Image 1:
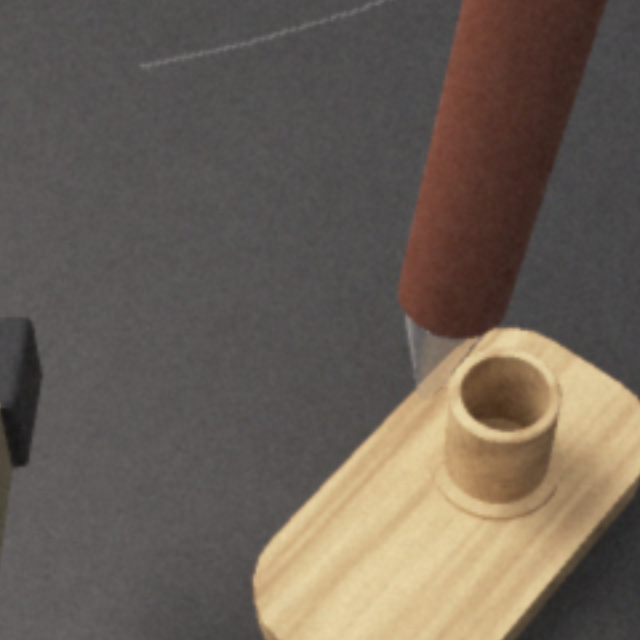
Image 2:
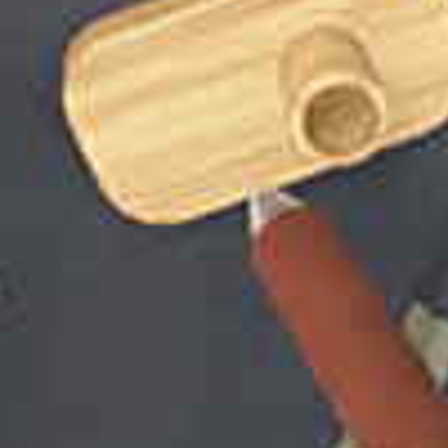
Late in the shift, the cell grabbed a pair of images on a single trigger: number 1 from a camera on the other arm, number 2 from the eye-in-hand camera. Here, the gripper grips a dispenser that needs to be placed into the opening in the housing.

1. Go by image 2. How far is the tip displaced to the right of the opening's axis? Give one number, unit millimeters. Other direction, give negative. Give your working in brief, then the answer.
Tip at (257, 187), opening at (341, 121)
Gap along the axis ≈ 14.5 mm
Pushed straight in, it lands at (246, 139)
Its miss has a component of 95.9 px to the left
Scale that way ≈ 6.82 px/mm
Offset = 95.9 / 6.82 = 14.1 mm
So: -14.1

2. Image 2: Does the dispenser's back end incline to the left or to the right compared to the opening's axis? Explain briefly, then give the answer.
Tip at (257, 187)
50 mm back along its center line: (379, 384)
If it were straight, that would be at (307, 397)
The difference has a component of 72.3 px to the right
At about 8.54 px/mm, that's 72.3 / 8.54 = 8.5 mm
Its back end leans asin(8.5 / 50) = 10° that way, so its tip points to the left
So: Right
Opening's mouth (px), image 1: (505, 392)
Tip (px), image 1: (426, 392)
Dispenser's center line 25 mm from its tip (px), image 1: (466, 245)
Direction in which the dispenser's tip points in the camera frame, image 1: [-0.10, 0.62, 0.78]
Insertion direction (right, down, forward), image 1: [0.05, 0.54, 0.84]
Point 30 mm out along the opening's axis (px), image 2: (375, 224)
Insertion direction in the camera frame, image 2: [-0.18, -0.66, 0.73]
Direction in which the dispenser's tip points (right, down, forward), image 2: [-0.35, -0.63, 0.70]
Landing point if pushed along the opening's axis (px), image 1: (423, 453)

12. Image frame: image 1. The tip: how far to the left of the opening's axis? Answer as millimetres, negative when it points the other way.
9.6

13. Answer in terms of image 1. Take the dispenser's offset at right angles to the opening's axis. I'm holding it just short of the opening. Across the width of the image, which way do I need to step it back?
To the right.

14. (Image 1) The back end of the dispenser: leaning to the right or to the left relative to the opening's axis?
Right

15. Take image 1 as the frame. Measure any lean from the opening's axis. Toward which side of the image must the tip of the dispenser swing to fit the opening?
Right
